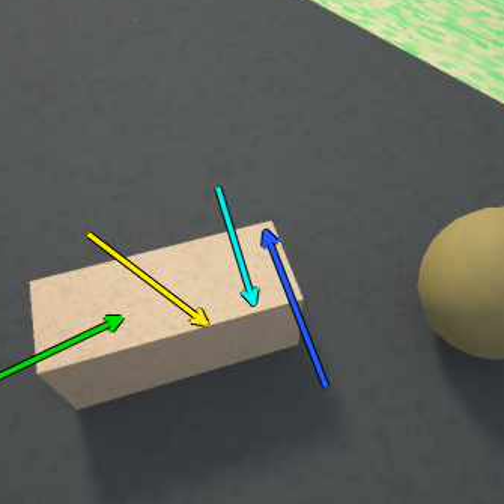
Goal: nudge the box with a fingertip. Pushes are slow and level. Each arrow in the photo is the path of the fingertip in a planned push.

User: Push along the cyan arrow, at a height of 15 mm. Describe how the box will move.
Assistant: It slides, and turns clockwise by about 25° (seen from above).
